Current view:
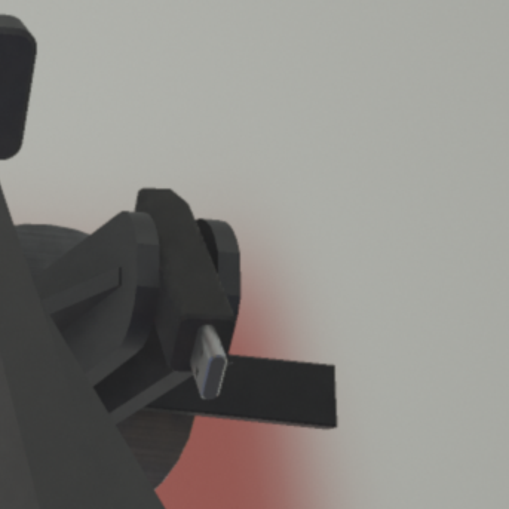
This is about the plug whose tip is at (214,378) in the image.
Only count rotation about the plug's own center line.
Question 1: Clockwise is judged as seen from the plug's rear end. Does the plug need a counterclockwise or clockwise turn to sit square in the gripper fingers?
Counterclockwise
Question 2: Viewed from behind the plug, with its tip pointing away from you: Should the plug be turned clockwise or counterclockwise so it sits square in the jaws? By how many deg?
Counterclockwise, 5°
